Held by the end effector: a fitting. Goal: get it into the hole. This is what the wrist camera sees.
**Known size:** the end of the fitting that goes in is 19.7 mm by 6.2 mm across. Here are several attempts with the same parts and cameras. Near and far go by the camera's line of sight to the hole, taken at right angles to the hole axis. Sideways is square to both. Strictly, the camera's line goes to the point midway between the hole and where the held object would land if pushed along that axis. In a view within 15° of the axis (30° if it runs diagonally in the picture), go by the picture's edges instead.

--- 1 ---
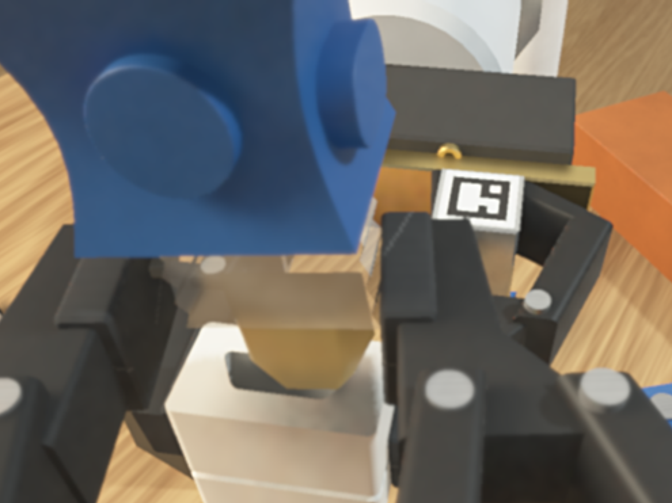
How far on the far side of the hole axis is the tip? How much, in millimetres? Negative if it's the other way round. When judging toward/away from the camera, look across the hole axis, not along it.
-3
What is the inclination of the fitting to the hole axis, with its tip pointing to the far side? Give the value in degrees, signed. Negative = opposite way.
-3
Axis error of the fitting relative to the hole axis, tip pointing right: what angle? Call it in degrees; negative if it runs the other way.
6
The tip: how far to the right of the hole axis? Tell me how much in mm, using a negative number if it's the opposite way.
4
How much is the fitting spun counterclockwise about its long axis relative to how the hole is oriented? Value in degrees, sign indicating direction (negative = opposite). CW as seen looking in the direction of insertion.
2
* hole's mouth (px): (284,375)
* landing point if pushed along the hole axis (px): (315,386)

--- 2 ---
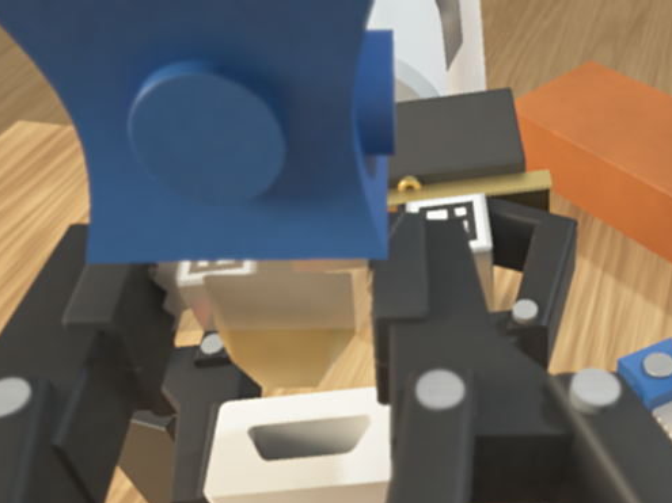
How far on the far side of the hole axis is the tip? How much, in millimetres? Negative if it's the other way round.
2
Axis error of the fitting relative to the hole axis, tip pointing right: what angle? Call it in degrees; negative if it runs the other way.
-7
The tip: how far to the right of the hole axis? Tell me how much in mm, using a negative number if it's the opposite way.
1
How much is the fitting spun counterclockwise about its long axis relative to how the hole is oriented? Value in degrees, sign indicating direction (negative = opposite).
0
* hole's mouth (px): (308,438)
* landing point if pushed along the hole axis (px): (311,427)

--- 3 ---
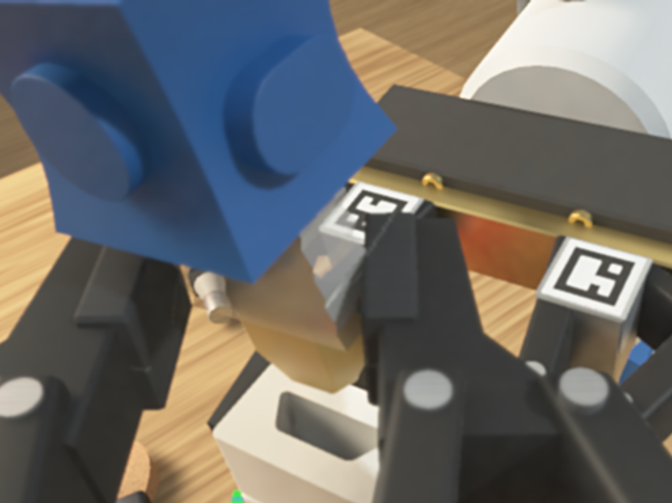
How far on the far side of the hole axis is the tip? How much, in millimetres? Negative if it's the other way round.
2
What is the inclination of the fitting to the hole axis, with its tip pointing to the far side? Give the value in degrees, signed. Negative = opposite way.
-3
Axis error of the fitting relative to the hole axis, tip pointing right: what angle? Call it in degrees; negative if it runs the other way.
6
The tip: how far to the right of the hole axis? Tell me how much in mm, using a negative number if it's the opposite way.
1
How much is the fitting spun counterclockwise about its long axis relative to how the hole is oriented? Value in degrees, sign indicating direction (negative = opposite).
0
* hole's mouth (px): (324,427)
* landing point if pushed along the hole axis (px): (329,418)

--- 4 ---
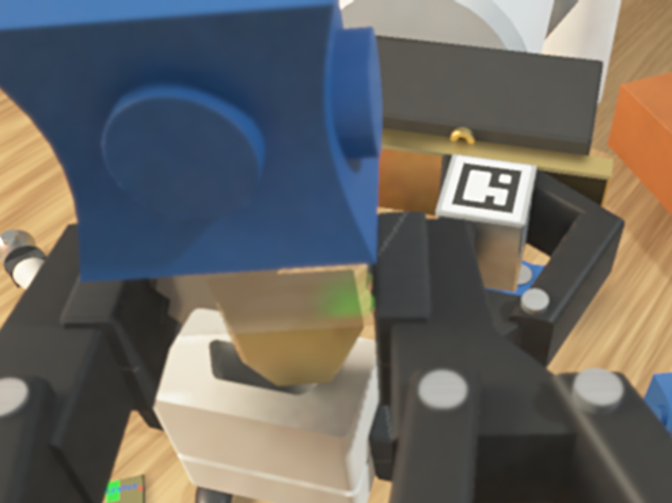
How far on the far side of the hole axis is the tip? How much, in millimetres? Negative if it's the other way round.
-3
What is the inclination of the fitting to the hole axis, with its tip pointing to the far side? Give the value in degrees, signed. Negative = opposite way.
-2
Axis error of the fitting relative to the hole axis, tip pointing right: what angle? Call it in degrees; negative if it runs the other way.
3
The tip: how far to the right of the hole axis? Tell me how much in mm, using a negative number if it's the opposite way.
5
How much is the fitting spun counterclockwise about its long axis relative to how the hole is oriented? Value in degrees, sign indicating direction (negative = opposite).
15
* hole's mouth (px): (265,368)
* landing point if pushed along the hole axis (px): (304,376)

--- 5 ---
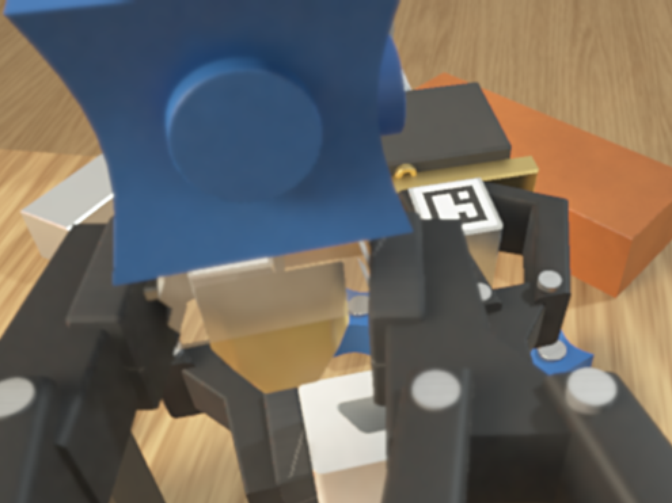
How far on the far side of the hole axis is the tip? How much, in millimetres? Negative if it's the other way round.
-1
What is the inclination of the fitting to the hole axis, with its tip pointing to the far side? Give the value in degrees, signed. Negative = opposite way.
0
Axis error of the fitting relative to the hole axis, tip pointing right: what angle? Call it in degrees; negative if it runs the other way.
0
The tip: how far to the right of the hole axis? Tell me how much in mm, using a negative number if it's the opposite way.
-17
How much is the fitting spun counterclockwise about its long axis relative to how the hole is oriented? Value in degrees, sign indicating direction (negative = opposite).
2
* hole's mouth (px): (402,408)
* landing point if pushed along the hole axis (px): (298,422)

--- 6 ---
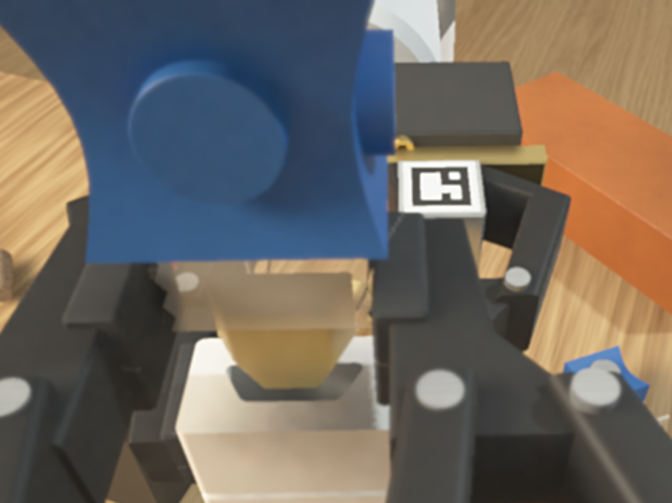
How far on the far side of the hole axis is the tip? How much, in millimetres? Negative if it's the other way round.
0
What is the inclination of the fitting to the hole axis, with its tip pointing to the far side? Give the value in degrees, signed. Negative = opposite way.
0
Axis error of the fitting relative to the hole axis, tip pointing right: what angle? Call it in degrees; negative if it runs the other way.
0
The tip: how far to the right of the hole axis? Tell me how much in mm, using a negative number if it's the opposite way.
0
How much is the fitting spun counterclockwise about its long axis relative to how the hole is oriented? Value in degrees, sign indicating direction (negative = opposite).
0
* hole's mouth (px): (292,381)
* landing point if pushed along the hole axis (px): (292,381)

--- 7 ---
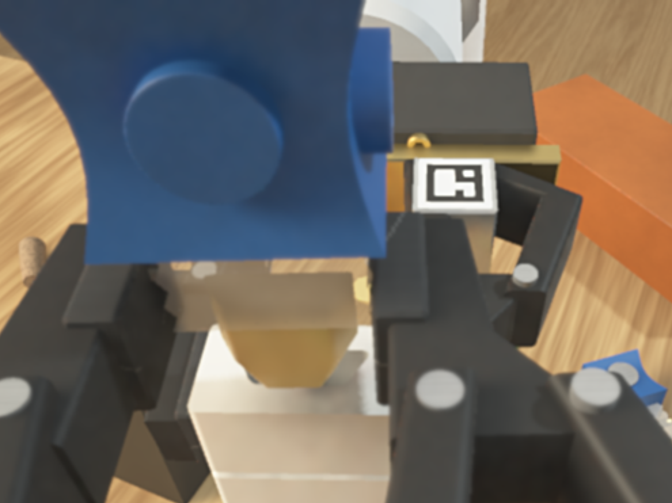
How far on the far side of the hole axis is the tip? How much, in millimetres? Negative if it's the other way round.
-4
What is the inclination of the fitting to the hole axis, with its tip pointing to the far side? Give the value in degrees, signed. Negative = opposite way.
0
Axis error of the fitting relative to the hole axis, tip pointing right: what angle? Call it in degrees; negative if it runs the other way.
1
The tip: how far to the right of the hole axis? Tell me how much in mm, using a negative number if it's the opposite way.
-1
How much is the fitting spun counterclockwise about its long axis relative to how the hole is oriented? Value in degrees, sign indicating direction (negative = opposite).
2
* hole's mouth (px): (300,366)
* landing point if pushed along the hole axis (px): (296,388)

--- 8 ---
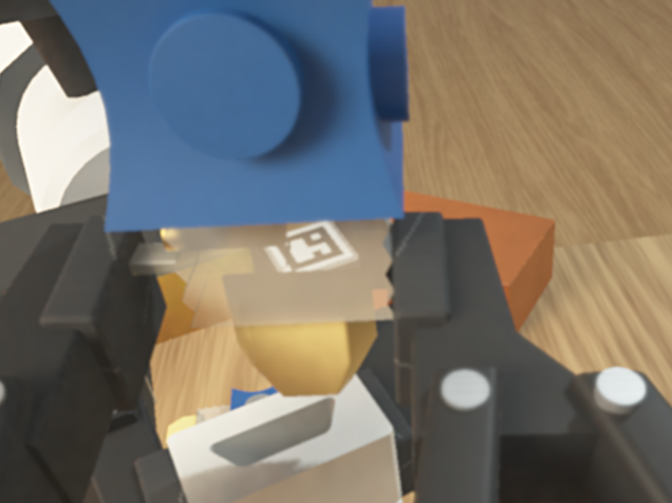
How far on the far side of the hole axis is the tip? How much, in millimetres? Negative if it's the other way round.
-3
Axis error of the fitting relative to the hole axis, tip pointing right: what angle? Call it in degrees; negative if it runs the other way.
-2
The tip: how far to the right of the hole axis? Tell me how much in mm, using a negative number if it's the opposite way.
6
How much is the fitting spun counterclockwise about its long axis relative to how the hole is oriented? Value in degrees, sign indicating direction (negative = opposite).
-27
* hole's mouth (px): (279,434)
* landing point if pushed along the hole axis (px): (322,435)
